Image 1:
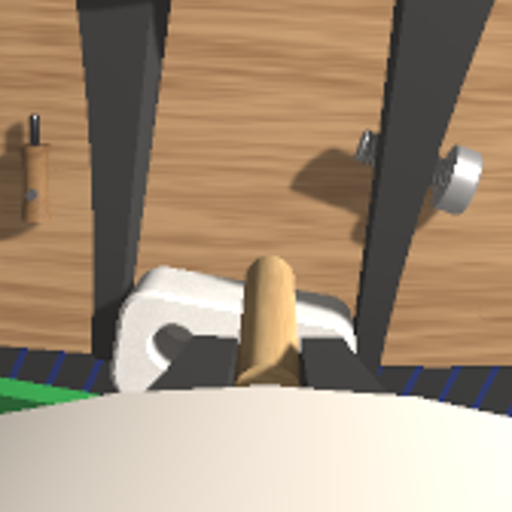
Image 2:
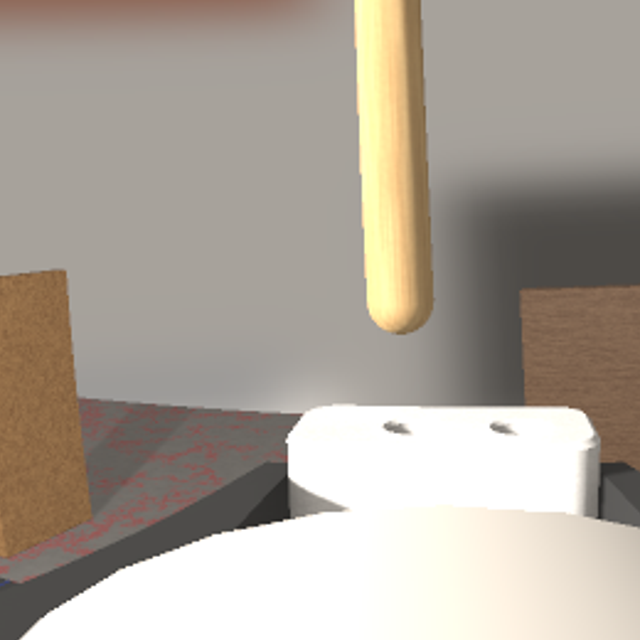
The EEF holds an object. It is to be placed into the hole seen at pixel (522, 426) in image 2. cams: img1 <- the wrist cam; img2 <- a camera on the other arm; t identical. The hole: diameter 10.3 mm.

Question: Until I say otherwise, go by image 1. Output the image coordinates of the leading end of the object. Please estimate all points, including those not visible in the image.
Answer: (269, 273)
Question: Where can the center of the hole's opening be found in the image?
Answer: (172, 347)
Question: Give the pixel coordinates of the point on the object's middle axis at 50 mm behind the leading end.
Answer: (268, 347)
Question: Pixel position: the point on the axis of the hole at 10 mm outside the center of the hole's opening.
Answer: (166, 361)
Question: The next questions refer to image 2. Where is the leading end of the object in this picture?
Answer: (402, 333)
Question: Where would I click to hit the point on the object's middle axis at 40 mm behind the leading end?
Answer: (390, 60)
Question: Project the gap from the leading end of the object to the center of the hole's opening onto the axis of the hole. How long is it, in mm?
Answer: 21.4 mm
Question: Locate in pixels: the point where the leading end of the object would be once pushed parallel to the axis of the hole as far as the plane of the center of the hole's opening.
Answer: (403, 472)
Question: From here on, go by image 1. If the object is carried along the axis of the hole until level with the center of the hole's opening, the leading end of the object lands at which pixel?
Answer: (274, 250)
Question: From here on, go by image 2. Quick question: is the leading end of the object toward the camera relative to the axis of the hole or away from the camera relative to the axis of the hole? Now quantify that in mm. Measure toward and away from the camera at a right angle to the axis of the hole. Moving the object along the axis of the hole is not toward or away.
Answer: Toward, 26.8 mm
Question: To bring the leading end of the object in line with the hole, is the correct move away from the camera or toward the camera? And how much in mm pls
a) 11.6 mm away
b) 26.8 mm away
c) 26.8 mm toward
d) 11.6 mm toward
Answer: b
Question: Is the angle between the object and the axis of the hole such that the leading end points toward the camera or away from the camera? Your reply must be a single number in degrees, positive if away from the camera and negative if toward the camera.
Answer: 0
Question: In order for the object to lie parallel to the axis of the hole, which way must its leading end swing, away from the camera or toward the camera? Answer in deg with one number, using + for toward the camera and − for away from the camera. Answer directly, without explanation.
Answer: 0
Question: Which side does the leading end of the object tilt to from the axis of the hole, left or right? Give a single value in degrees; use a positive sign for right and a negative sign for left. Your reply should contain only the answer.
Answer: 2
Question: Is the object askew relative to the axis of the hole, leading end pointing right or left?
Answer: Right
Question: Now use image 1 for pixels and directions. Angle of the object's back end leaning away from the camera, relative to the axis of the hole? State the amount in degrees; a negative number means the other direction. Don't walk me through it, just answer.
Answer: -1
